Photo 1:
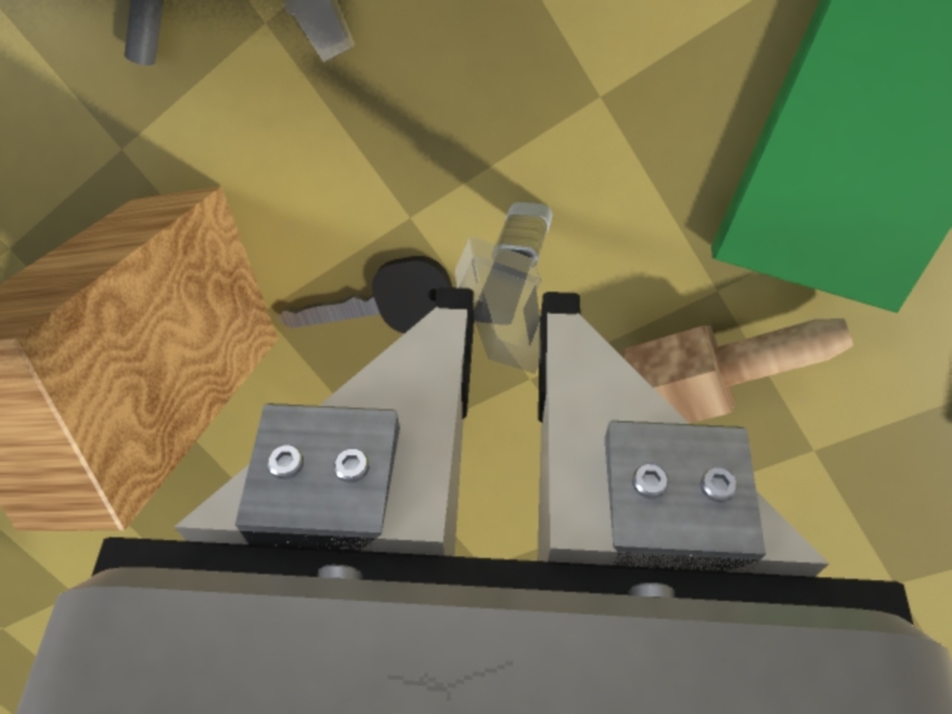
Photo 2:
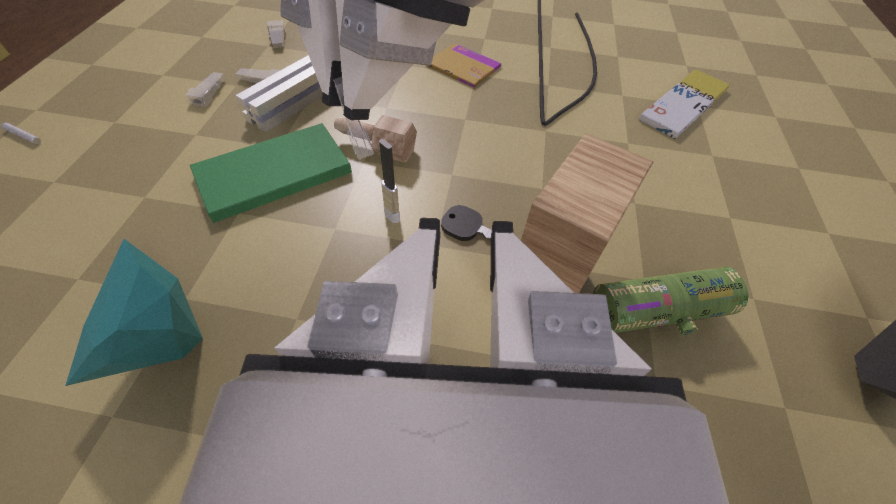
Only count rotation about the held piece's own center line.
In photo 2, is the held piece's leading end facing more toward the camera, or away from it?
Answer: away
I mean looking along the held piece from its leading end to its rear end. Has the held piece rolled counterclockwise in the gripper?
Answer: yes
